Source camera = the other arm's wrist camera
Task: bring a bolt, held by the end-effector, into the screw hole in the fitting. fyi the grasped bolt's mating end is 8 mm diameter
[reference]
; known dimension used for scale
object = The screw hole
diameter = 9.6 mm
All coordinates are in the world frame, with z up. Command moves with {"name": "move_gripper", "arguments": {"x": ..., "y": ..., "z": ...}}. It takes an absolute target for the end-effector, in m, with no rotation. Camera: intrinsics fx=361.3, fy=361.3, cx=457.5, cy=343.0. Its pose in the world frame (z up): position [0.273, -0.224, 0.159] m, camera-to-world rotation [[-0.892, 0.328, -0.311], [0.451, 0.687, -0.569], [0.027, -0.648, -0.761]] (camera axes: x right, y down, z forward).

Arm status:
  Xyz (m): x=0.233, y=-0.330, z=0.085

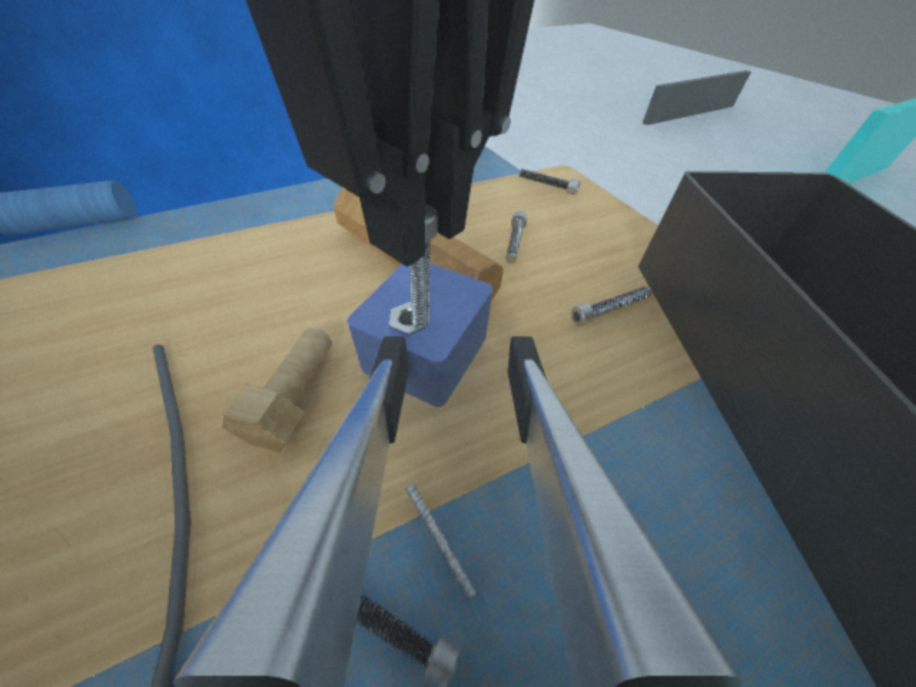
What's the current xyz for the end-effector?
x=0.233, y=-0.330, z=0.085
